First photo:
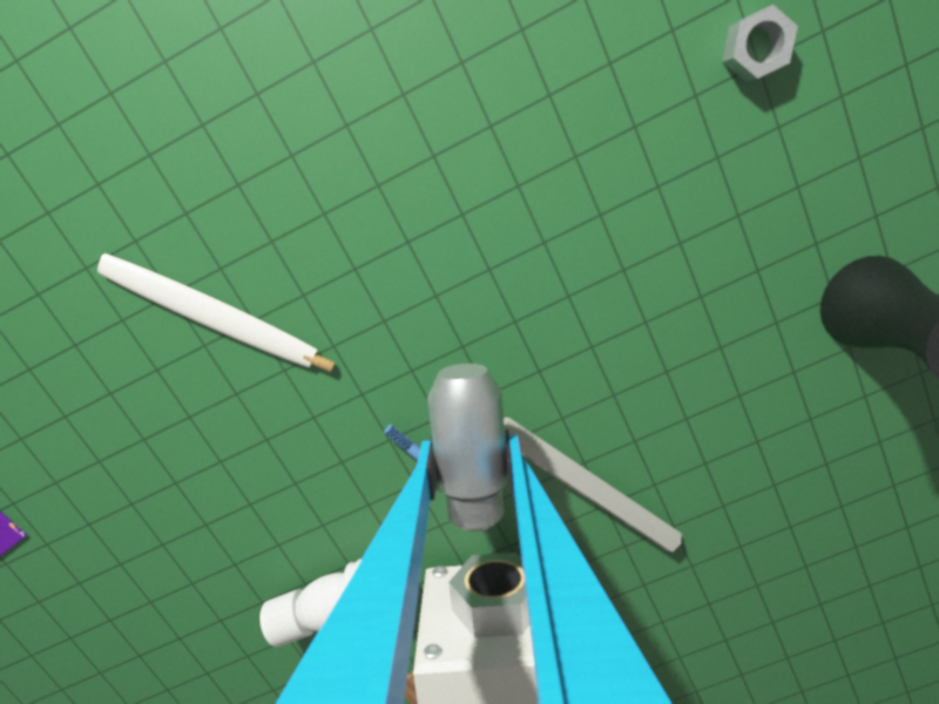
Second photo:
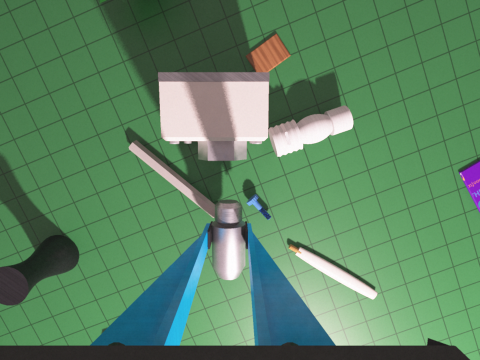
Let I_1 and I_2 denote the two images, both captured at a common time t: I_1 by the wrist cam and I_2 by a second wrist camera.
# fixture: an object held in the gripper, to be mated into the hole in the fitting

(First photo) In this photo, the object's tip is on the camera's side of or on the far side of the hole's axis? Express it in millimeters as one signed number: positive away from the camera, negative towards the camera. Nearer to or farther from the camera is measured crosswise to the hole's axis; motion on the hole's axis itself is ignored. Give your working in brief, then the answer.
The first photo: tip at [476, 520], hole at [494, 578]
The second photo: tip at [228, 201], hole at [222, 159]
Let g be the gap along the axis, d the offset away from the first photo's camera, and s the offset to the right in the first photo
s ≈ -4.0 mm
In the first photo it looks 17.2 mm out along the axis: 0.79 g + 0.61 d + 0.01 s = 17.2
In the second photo it looks 26.2 mm out along the axis: 1.0 g - 0.06 d - 0.01 s = 26.2
Solving: g = 25.8 mm, d = -5.2 mm
Final answer: -5.2
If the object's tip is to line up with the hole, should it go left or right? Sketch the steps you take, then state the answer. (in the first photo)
Tip at [476, 520], hole at [494, 578]
Gap along the axis ≈ 25.9 mm
Pushed straight in, it lands at [483, 590]
Its miss has a component of 12.4 px left
Scale that way ≈ 3.09 px/mm
Offset = 12.4 / 3.09 = 4.0 mm
Final answer: Right
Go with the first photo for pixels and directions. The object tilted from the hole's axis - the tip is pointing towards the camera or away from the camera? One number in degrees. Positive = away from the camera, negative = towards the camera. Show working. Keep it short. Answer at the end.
If it were straight, the object would be seen about 58° from end-on
It's seen about 58° from end-on
Its back end leans 58 - 58 = 0°
Final answer: 0
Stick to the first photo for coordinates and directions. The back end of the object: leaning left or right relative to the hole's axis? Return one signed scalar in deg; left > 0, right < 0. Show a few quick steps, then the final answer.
Tip at [476, 520]
30 mm back along its center line: [468, 430]
If it were straight, that would be at [468, 430]
The difference has a component of 0.0 px left
At about 3.44 px/mm, that's 0.0 / 3.44 = 0.0 mm
Its back end leans asin(0.0 / 30) = 0° that way
Final answer: 0
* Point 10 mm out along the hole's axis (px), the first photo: [492, 552]
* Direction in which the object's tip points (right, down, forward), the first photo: [0.08, 0.95, 0.31]
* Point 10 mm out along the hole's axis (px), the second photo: [222, 175]
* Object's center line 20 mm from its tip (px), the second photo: [228, 232]
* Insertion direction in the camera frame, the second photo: [0.00, -0.99, -0.14]
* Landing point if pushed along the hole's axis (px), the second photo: [228, 159]
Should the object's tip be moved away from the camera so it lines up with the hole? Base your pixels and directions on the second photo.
Yes
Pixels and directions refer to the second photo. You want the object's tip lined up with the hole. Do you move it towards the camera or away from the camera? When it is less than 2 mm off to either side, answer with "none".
Away
